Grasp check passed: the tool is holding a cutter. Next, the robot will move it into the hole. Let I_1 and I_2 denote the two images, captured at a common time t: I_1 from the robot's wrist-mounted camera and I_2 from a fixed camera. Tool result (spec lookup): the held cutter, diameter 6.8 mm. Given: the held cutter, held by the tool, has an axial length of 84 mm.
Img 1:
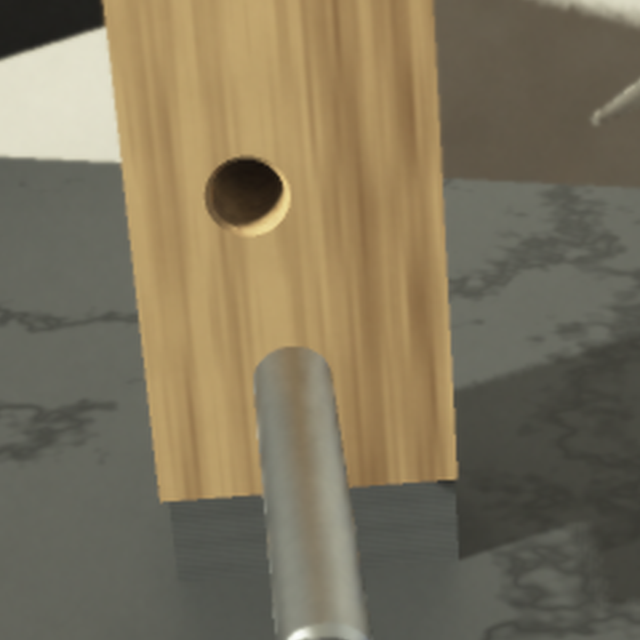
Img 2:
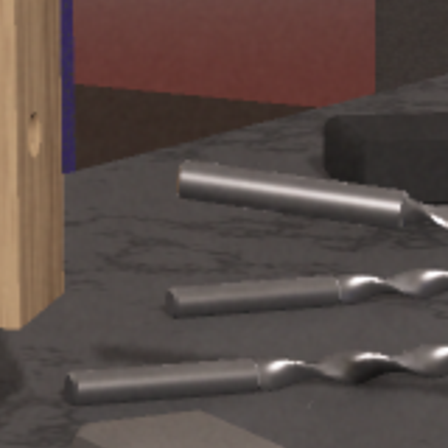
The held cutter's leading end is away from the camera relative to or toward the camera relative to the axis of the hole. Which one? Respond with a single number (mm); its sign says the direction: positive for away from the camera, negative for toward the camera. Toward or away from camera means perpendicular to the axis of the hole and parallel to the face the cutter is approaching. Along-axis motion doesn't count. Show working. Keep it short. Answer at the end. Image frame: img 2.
Img 2: leading end at (179, 178), hole at (34, 134)
Img 1: leading end at (292, 375), hole at (247, 196)
Let g be the gap along the axis, d the offset away from img 2's camera, and s the offset downward in img 2
s ≈ 6.7 mm
In img 2 it looks 25.0 mm out along the axis: 0.97 g + 0.26 d = 25.0
In img 1 it looks 3.8 mm across the axis (right is positive): 0.99 d - 0.1 s = 3.8
Solving: g = 24.6 mm, d = 4.5 mm
=> 4.5
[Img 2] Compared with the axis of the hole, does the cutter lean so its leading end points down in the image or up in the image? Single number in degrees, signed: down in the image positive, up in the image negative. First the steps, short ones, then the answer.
Leading end at (179, 178)
30 mm back along its center line: (357, 204)
If it were straight, that would be at (357, 186)
The difference has a component of 17.7 px down in the image
At about 5.86 px/mm, that's 17.7 / 5.86 = 3.0 mm
Its back end leans asin(3.0 / 30) = 6° that way, so its leading end points up in the image
=> -6
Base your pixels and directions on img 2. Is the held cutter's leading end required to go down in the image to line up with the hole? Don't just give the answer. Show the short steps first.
Leading end at (179, 178), hole at (34, 134)
Gap along the axis ≈ 24.7 mm
Pushed straight in, it lands at (39, 172)
Its miss has a component of 37.4 px down in the image
Scale that way ≈ 5.62 px/mm
Offset = 37.4 / 5.62 = 6.7 mm
=> no
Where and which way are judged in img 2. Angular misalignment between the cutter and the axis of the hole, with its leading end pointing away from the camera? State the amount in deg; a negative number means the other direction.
-3
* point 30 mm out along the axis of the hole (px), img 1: (247, 327)
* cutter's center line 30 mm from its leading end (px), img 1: (318, 595)
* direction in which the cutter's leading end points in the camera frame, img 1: [-0.07, -0.46, 0.88]
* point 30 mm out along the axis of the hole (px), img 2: (205, 141)
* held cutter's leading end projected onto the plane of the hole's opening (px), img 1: (286, 263)
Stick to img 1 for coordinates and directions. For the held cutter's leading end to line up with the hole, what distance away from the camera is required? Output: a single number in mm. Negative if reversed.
-7.2
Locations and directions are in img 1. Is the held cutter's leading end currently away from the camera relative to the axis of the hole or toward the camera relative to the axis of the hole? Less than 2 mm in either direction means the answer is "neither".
away
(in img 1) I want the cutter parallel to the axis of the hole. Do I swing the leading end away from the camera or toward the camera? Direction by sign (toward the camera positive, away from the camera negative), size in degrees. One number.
-6
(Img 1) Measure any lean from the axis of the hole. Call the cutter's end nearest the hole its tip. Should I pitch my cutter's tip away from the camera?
Yes.
